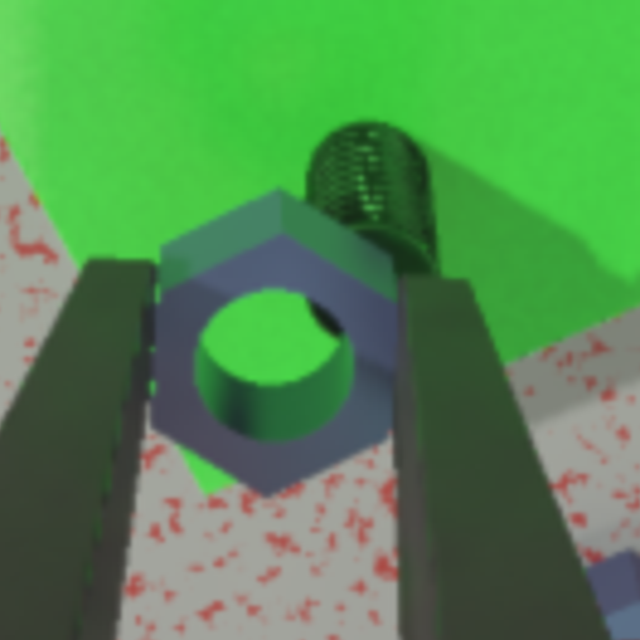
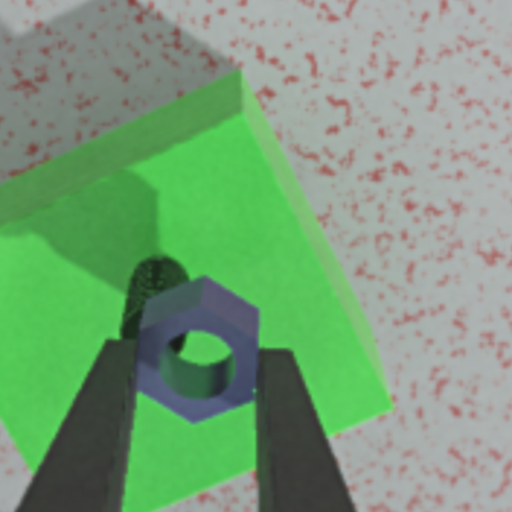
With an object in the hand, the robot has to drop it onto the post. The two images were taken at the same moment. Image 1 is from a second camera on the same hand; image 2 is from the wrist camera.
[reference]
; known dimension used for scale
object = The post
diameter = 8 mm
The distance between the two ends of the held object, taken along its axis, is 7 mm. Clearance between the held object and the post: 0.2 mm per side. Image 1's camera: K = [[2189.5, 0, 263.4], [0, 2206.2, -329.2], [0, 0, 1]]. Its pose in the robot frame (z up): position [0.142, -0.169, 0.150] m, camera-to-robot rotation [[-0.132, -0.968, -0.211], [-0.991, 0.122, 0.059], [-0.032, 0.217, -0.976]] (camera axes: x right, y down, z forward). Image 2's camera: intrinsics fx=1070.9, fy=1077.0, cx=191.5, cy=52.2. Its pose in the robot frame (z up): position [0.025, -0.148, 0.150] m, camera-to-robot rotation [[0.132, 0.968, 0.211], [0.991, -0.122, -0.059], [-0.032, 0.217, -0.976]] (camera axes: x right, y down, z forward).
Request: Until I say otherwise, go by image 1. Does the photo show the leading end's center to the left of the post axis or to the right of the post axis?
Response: left
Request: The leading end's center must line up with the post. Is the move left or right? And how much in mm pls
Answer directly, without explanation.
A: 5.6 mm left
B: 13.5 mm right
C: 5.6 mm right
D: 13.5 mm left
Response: C
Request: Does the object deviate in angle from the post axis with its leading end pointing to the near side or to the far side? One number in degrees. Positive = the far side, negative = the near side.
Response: 4.7
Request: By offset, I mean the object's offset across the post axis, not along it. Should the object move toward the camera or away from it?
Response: toward
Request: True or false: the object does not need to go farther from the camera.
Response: True
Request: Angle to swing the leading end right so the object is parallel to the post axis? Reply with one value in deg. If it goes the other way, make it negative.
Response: 3.0
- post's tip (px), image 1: (371, 288)
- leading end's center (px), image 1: (271, 312)
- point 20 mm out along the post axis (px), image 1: (378, 498)
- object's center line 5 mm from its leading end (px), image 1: (273, 351)
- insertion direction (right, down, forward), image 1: [0.03, -0.22, 0.98]
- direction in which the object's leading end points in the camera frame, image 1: [-0.02, -0.14, 0.99]
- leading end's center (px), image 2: (201, 331)
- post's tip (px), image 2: (153, 336)
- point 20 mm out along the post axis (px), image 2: (139, 435)
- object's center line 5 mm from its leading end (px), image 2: (198, 356)
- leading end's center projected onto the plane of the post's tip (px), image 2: (201, 328)
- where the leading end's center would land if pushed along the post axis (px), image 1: (271, 305)
